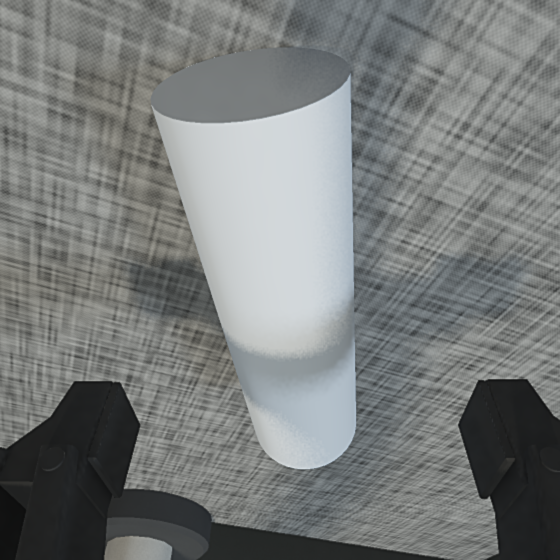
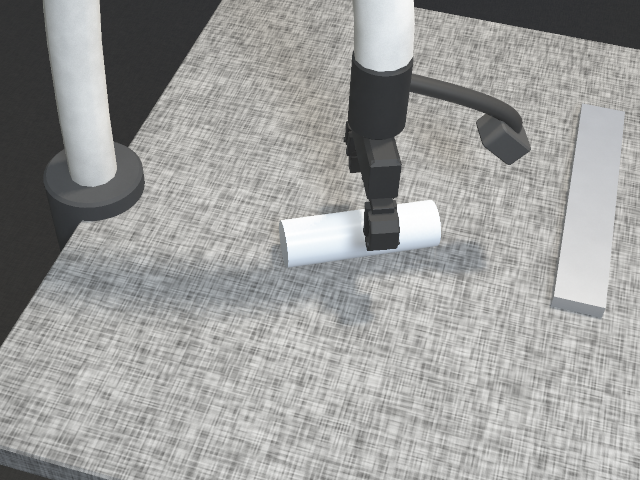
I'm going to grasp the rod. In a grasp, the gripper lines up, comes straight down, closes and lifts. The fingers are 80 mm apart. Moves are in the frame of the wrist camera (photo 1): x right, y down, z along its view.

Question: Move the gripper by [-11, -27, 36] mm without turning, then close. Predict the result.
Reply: It's held firmly, and lifts cleanly.
